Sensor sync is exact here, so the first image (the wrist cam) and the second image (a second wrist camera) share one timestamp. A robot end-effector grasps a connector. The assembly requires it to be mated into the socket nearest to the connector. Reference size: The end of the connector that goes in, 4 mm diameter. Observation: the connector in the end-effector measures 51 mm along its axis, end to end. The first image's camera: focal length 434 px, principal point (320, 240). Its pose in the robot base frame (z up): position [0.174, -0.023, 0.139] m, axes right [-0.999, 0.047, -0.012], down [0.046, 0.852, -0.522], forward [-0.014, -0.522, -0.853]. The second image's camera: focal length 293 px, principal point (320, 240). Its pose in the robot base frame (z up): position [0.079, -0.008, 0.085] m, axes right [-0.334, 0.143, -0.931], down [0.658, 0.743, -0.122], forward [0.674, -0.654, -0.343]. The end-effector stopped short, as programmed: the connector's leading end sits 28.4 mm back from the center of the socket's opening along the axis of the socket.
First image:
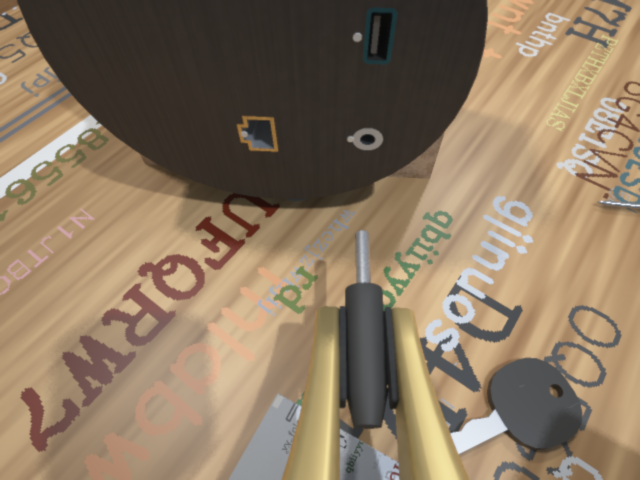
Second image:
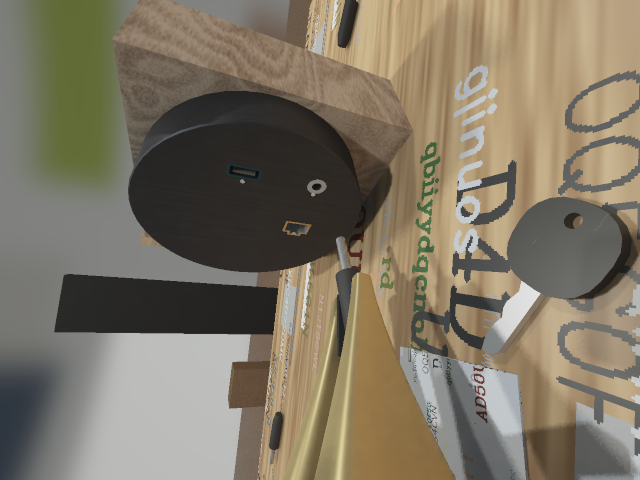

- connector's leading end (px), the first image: (362, 232)
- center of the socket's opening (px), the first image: (367, 139)
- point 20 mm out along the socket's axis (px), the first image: (366, 191)
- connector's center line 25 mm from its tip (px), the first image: (364, 315)
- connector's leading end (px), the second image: (340, 238)
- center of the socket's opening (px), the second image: (316, 186)
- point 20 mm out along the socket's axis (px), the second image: (321, 219)
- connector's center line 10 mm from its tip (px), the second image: (344, 257)
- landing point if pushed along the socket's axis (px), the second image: (332, 190)
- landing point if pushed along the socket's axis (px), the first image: (364, 157)
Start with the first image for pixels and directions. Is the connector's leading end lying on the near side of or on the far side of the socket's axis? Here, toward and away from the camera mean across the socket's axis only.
far side
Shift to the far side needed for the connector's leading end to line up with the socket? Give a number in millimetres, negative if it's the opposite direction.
-8
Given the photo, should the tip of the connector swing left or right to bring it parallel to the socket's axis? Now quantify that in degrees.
3° right
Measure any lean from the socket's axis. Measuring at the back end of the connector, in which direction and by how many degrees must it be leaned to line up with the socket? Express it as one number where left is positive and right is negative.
+3°
